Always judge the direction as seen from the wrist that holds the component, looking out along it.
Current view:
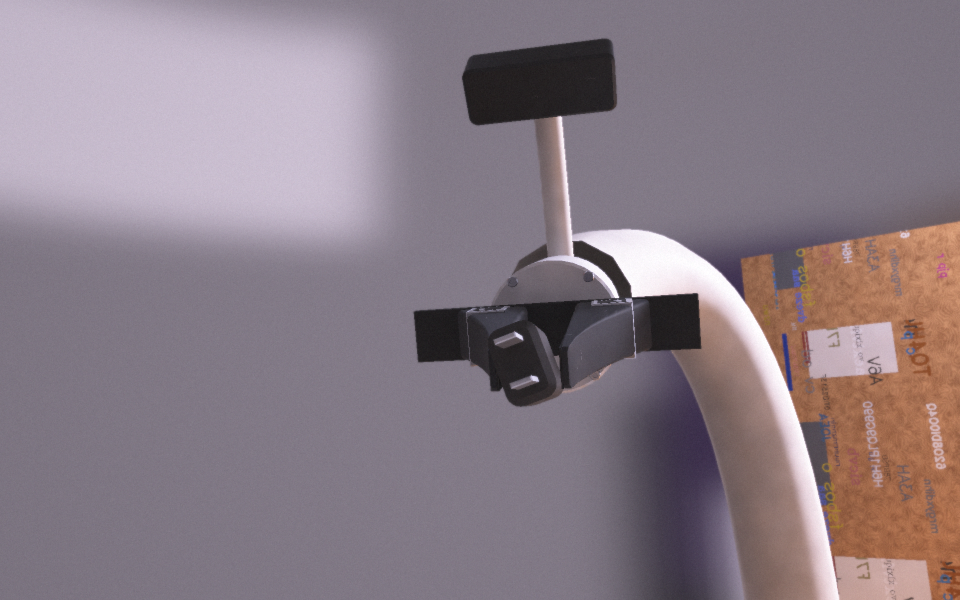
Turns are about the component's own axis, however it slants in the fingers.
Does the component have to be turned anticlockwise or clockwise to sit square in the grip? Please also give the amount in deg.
Anticlockwise, 18 deg

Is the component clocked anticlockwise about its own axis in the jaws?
No
